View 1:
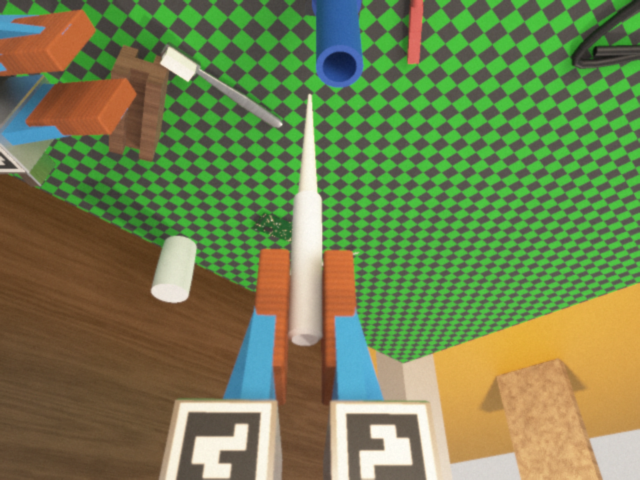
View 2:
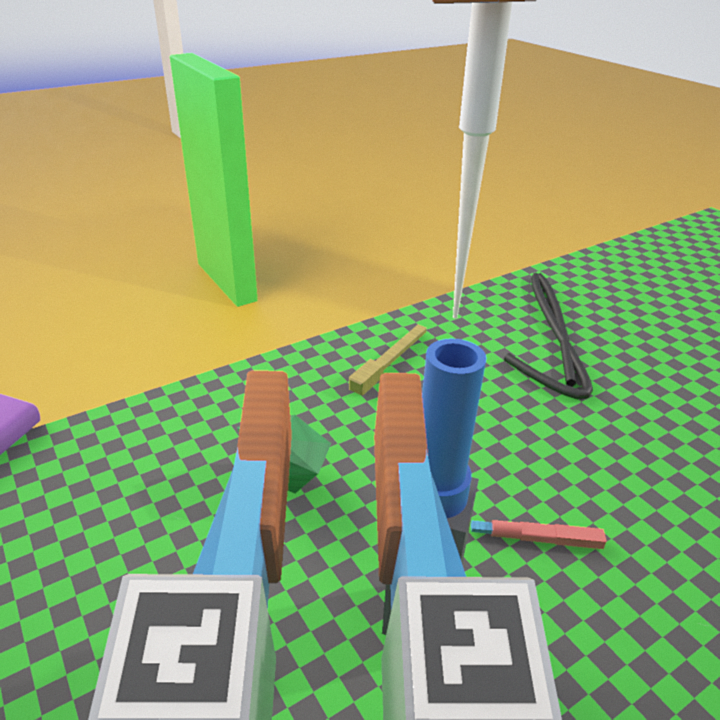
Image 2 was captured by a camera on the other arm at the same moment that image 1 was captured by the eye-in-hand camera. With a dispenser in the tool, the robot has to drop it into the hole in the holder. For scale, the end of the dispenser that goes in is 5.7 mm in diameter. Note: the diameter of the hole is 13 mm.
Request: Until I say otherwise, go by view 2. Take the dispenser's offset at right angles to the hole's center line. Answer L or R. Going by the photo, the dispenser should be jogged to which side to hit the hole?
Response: R
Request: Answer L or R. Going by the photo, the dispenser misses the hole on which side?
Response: L
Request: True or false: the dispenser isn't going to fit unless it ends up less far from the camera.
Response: False
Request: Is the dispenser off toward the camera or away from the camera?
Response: toward the camera
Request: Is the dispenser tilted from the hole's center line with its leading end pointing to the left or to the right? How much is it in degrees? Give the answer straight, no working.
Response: 1° right
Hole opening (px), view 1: (339, 67)
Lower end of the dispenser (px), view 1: (309, 95)
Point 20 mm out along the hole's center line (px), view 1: (341, 99)
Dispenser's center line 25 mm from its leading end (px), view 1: (308, 142)
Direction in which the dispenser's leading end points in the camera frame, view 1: [0.00, -0.79, 0.62]
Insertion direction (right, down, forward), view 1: [0.00, -0.79, 0.61]
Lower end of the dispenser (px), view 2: (455, 317)
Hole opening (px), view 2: (456, 355)
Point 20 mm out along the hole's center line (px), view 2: (464, 298)
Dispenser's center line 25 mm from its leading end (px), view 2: (465, 231)
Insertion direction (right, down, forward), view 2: [-0.02, 0.81, 0.59]
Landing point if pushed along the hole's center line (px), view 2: (447, 376)
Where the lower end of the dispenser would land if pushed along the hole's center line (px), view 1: (310, 63)
